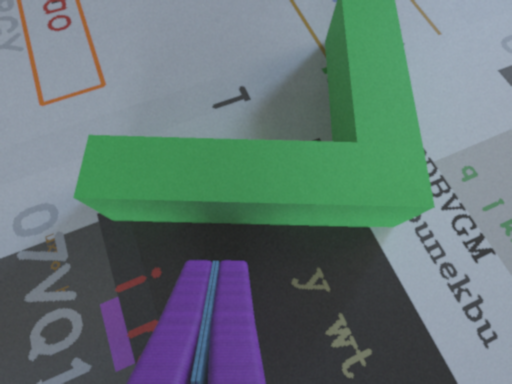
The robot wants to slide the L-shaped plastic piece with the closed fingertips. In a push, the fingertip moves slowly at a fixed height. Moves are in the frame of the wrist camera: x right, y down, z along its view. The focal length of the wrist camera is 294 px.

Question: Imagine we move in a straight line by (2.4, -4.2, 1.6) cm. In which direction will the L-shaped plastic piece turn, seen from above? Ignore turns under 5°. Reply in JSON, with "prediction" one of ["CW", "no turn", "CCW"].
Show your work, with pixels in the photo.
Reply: The push goes from (217, 291) to (288, 160).
In the photo, it goes mostly up.
The center of mass is at (302, 140).
The push's line passes through the center of mass.
Pushing up, through the center of mass, slides it with almost no turn.
Answer: {"prediction": "no turn"}
